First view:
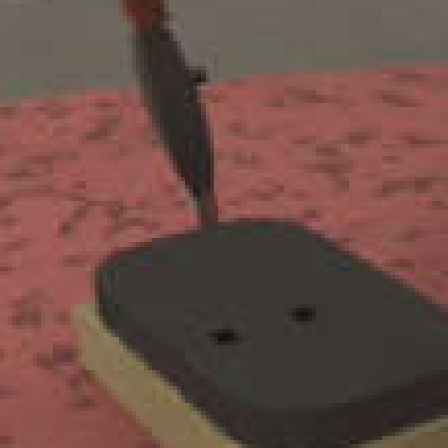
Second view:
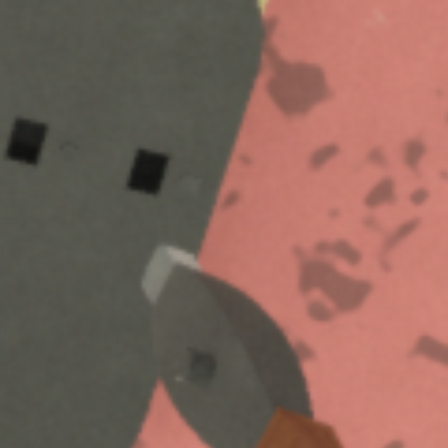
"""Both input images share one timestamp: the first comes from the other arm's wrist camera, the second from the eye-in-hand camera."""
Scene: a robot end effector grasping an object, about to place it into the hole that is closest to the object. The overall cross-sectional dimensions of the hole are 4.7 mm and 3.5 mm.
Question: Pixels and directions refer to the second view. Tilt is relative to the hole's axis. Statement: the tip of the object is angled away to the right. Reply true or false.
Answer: false
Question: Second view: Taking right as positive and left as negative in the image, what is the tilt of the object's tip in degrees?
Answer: -11°
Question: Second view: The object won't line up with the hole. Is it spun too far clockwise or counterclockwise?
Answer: It's spun 11° too far clockwise.
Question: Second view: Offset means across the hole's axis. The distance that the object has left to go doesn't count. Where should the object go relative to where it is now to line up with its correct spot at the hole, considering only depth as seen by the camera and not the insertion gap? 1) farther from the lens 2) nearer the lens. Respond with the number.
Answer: 2
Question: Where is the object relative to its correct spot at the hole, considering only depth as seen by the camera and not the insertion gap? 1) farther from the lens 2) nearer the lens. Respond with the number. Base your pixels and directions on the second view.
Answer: 1
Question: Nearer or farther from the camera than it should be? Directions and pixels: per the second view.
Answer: farther
